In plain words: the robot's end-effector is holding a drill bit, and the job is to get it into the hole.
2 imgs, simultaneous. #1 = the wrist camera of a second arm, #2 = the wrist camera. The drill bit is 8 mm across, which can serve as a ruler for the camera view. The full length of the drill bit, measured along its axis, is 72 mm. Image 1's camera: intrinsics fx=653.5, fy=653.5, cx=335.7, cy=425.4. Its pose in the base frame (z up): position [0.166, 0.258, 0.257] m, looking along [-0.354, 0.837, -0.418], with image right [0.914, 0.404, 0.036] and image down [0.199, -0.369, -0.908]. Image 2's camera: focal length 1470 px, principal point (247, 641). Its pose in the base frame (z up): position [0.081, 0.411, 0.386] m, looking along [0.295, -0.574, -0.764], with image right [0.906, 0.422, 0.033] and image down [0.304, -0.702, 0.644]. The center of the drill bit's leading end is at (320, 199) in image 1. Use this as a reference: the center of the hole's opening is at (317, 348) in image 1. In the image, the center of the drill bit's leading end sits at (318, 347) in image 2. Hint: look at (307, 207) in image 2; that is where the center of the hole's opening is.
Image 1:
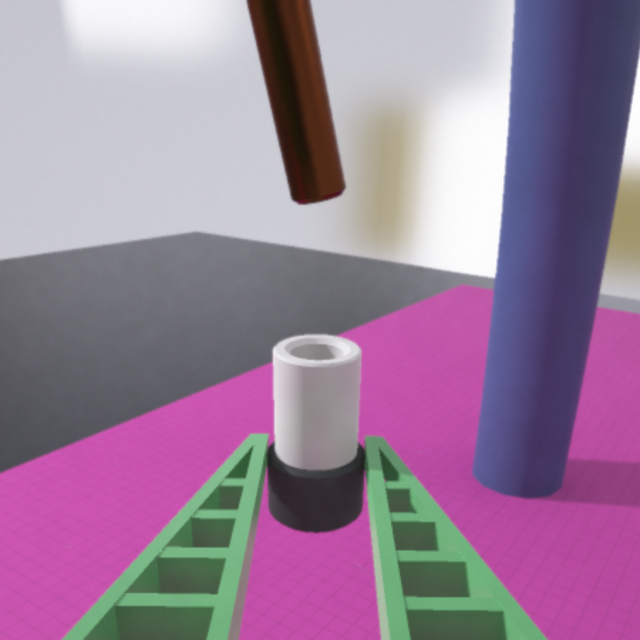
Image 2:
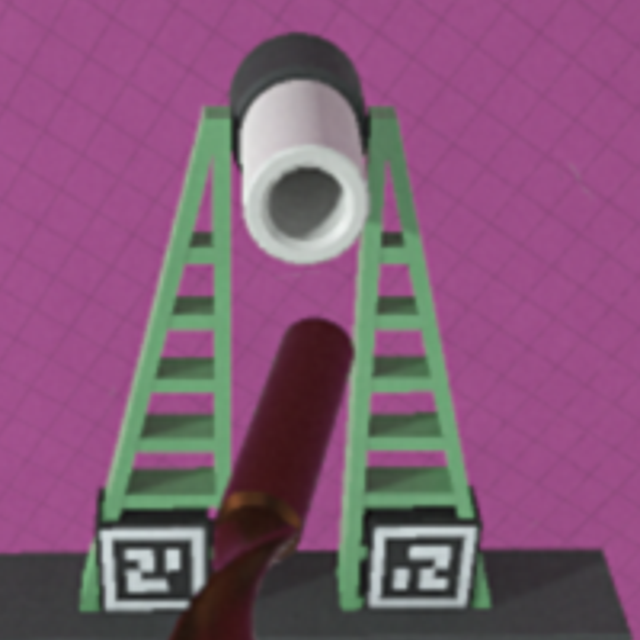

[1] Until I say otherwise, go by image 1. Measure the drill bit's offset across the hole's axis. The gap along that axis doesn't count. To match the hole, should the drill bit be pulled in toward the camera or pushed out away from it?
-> Pushed out

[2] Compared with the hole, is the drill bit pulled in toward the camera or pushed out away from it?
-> Pulled in

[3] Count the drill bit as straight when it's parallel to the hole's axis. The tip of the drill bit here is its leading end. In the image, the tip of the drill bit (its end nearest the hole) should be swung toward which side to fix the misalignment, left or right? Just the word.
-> left

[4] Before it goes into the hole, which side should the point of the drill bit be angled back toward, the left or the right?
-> It should be angled back toward the left.
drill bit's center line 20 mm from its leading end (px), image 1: (286, 40)
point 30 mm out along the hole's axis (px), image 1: (319, 151)
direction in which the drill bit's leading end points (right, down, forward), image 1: [0.20, 0.87, 0.44]
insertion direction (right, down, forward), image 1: [-0.02, 0.89, 0.45]
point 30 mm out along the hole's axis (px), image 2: (322, 344)
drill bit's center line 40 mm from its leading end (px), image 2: (238, 587)
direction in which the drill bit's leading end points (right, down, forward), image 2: [0.21, -0.66, 0.73]
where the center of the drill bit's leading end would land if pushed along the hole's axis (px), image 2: (307, 239)
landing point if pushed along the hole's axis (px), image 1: (318, 356)

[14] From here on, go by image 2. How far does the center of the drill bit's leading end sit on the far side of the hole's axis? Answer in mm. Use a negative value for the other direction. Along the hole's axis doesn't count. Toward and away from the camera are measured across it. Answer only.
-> 3.9

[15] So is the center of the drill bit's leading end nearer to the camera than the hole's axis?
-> no
